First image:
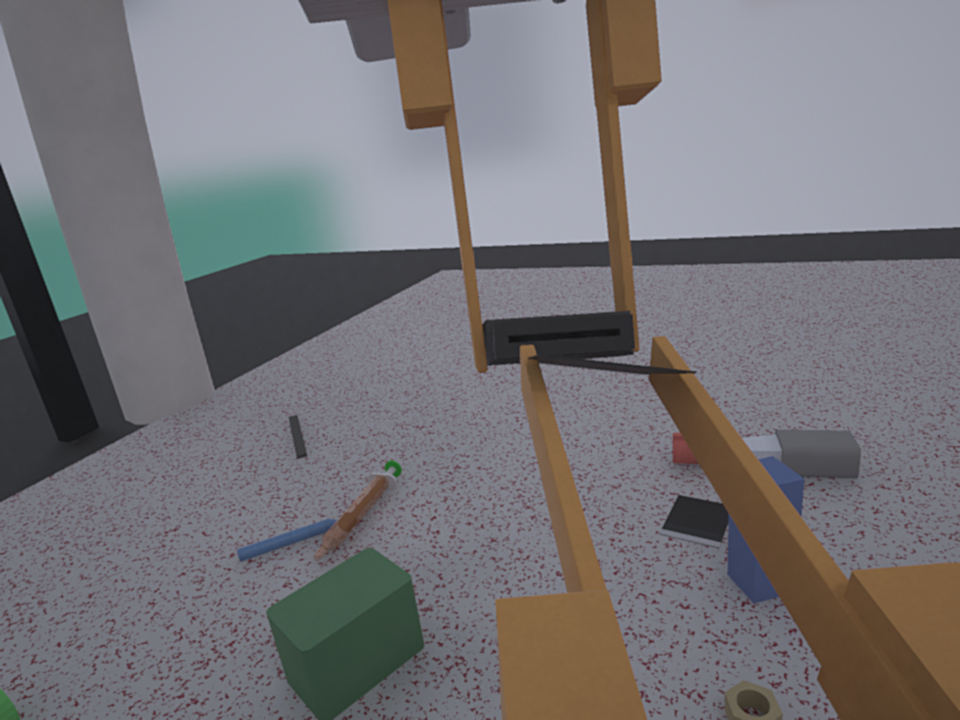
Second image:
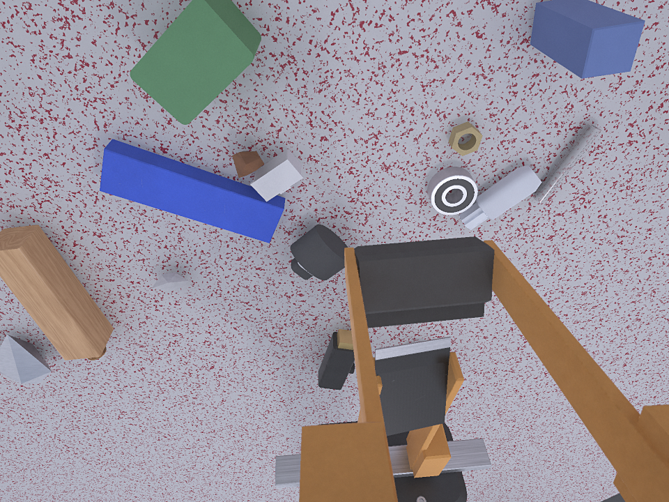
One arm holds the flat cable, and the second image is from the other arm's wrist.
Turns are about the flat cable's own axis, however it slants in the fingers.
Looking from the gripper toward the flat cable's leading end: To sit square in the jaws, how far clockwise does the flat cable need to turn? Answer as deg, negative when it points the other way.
-10
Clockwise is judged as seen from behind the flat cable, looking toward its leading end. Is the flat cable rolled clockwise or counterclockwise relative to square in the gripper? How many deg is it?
clockwise, 10 deg
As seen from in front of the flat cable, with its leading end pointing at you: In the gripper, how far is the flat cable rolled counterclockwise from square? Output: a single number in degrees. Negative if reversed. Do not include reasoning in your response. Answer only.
10
